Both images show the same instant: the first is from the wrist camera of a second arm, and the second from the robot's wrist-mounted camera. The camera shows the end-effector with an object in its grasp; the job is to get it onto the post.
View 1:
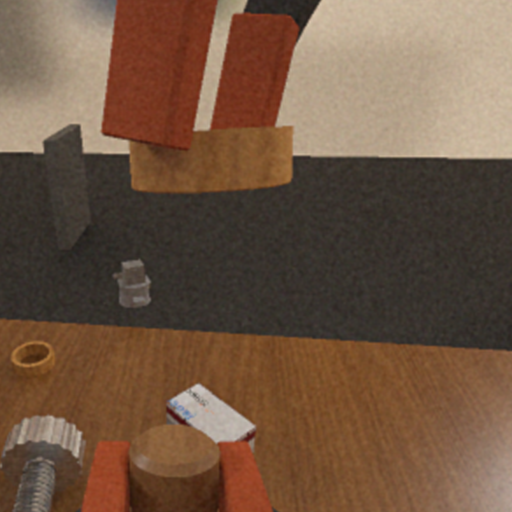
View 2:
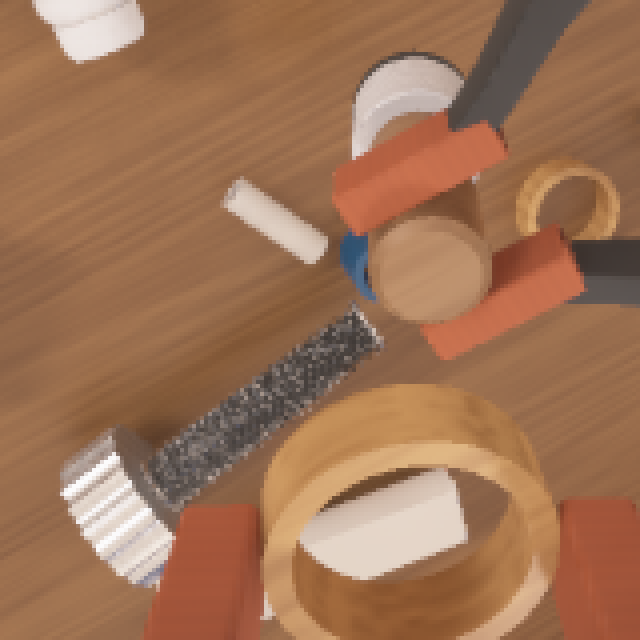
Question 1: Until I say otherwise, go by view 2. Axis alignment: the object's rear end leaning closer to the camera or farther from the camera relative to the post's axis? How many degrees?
1 deg farther
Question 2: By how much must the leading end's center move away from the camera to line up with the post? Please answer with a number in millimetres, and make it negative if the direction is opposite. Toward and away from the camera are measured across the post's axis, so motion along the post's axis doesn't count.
+5
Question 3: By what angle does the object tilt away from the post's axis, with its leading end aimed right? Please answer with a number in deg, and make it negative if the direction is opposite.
-6
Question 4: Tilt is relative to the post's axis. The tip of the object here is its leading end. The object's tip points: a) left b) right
a
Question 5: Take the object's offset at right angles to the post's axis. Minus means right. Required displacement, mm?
-7 mm
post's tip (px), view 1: (174, 442)
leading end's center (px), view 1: (210, 184)
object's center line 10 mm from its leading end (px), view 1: (209, 136)
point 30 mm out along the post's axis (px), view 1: (175, 328)
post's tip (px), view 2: (431, 277)
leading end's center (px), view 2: (401, 497)
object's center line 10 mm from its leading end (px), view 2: (412, 555)
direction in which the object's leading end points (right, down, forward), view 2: [-0.13, -0.43, 0.89]
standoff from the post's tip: 63 mm
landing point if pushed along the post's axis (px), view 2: (391, 255)
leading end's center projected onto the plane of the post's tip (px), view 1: (203, 434)
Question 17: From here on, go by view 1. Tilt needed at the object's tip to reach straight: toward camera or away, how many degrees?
Toward, 5°
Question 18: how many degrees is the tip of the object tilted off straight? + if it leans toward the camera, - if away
-5°
